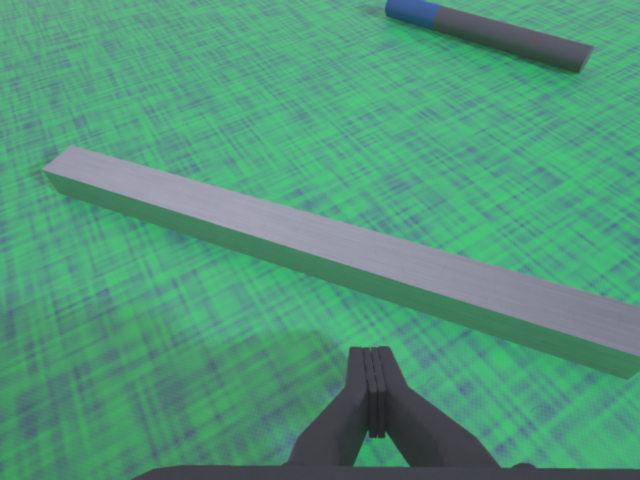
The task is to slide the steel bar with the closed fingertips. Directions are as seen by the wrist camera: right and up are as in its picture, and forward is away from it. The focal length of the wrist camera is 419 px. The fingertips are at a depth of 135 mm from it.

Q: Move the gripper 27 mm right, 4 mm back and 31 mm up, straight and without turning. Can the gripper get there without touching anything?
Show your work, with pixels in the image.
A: Path of the gripper's tip: [369, 367] to [459, 271]
Height above the table: 10 mm to 32 mm
Nothing is in the way.
Answer: Yes
